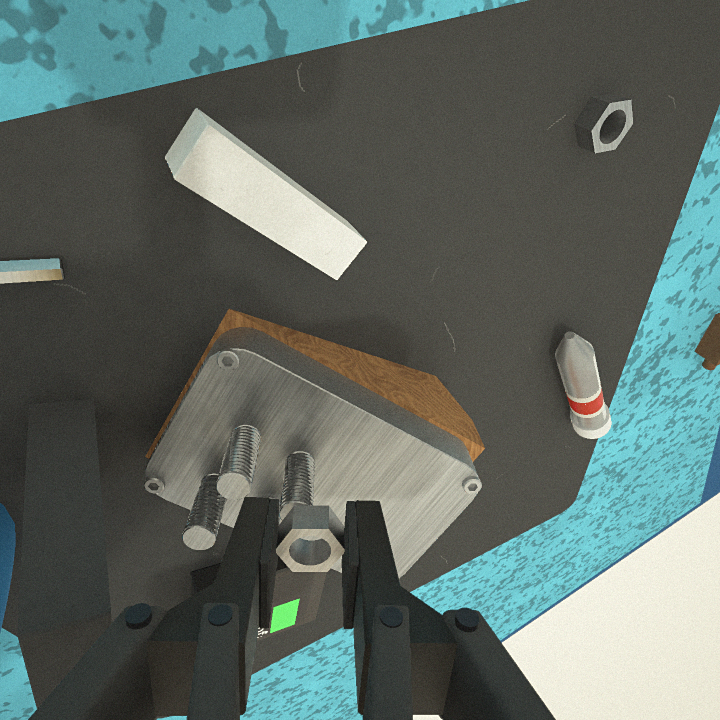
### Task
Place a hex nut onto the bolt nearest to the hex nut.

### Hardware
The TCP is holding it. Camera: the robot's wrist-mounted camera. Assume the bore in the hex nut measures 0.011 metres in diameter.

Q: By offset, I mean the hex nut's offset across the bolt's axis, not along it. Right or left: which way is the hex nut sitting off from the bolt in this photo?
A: right
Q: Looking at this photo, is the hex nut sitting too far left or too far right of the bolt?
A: It's sitting too far right.
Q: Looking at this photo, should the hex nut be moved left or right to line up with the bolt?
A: It should be moved left.
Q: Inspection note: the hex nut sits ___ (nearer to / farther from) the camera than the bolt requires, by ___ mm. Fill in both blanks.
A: Nearer to, 2.7 mm
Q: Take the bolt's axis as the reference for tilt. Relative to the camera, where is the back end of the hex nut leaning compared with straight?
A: Away from the camera
